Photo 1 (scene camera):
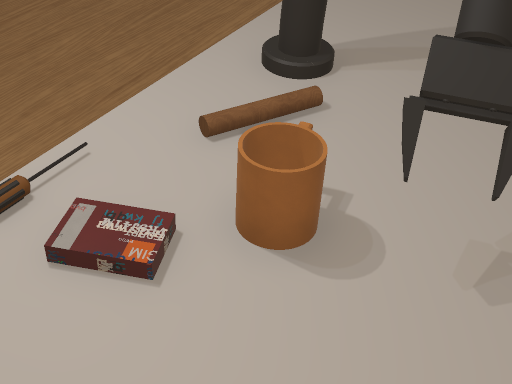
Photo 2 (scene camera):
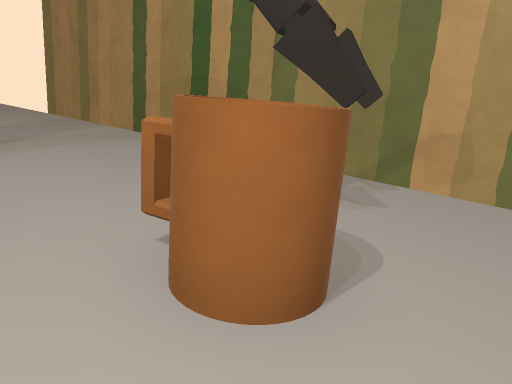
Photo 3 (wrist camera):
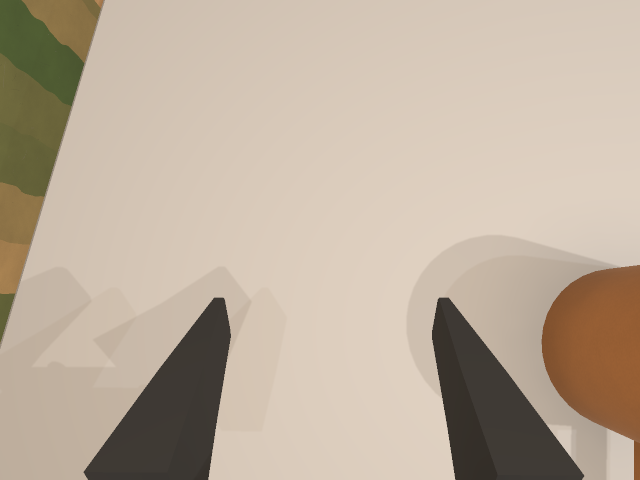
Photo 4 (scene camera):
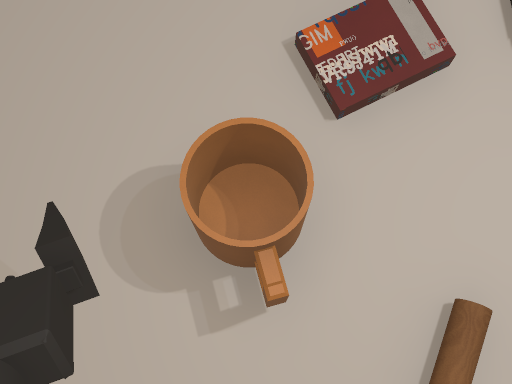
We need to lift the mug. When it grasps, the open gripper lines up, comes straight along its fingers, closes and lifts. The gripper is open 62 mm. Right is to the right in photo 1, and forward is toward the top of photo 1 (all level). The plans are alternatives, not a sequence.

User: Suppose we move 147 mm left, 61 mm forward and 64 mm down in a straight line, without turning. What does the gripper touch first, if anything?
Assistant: The mug

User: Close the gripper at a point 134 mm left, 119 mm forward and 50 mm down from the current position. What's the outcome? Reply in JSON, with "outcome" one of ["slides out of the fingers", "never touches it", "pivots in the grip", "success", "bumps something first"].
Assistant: {"outcome": "bumps something first"}

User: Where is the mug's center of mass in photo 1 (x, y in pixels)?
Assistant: (281, 187)
